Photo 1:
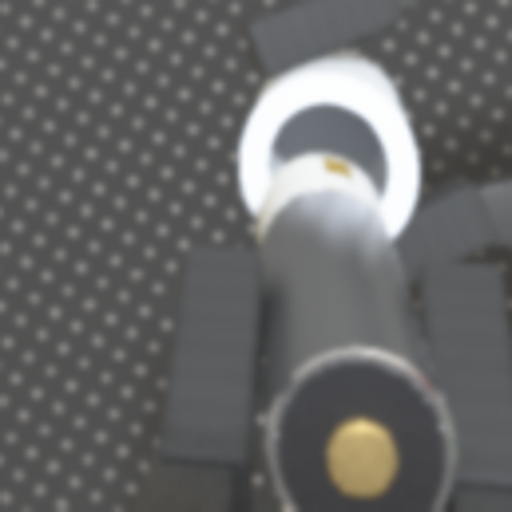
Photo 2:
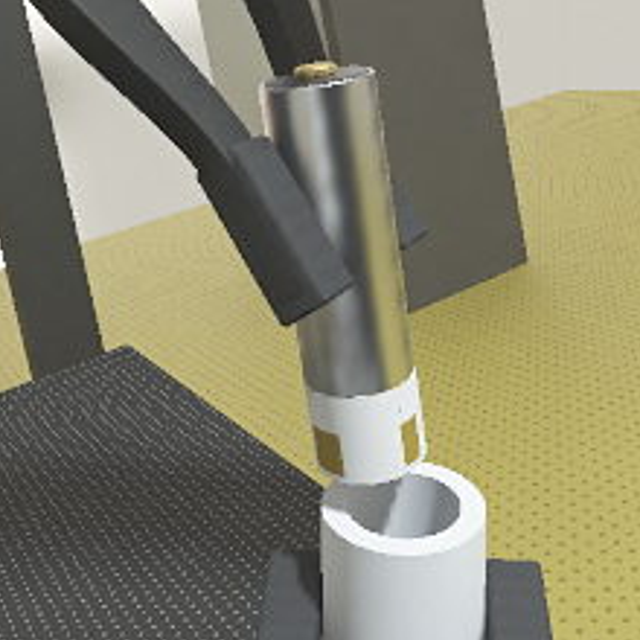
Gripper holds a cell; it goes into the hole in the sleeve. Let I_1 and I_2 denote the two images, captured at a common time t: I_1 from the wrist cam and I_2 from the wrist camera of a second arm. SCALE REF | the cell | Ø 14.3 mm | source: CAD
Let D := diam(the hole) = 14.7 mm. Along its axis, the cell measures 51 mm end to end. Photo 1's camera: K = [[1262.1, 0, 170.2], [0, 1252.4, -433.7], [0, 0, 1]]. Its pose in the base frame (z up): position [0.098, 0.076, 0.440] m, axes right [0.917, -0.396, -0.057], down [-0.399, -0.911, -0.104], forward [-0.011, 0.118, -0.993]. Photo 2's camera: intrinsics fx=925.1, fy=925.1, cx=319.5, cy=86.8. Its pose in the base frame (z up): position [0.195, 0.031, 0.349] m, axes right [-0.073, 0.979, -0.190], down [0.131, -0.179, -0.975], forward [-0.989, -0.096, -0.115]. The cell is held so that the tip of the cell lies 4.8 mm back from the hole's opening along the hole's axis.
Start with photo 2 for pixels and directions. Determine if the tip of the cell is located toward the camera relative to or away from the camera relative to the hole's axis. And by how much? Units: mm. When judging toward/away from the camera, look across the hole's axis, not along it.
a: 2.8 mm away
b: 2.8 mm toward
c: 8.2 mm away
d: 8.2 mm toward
a
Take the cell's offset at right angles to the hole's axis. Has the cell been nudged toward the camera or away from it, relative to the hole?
Away from it
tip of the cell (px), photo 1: (320, 219)
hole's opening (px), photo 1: (328, 166)
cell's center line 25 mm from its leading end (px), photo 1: (336, 312)
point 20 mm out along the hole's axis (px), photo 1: (327, 203)
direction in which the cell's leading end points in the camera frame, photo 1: [0.06, 0.16, 0.99]
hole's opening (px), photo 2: (403, 503)
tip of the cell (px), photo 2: (371, 455)
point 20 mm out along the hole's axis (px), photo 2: (403, 352)
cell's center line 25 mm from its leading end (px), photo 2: (344, 271)
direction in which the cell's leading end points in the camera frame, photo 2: [0.14, 0.98, 0.14]
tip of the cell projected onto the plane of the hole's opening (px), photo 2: (371, 490)
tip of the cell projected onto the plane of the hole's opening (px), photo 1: (321, 210)
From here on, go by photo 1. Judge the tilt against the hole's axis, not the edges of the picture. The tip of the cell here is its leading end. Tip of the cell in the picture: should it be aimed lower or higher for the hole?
lower
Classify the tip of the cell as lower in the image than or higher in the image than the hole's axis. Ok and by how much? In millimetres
4.8 mm lower
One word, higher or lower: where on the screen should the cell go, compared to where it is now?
higher
